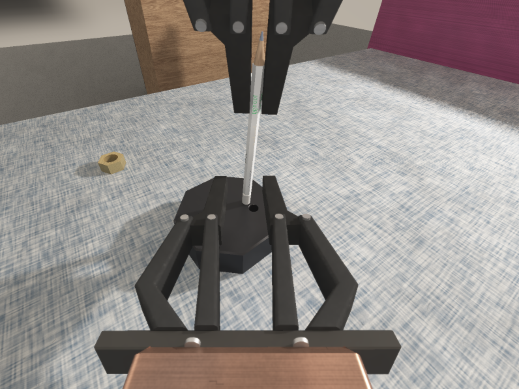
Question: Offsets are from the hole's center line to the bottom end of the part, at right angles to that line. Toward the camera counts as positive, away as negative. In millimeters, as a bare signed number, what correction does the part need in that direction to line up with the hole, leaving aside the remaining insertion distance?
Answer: 6
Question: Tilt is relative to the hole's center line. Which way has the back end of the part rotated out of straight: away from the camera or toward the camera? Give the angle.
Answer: Toward the camera, 6°
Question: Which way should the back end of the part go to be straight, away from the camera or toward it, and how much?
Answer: Away from the camera, 6 degrees.
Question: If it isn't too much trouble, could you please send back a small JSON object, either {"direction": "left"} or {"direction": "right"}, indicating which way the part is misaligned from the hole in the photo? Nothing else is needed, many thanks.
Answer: {"direction": "left"}
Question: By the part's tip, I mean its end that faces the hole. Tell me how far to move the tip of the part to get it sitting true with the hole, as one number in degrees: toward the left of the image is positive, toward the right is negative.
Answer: -2°
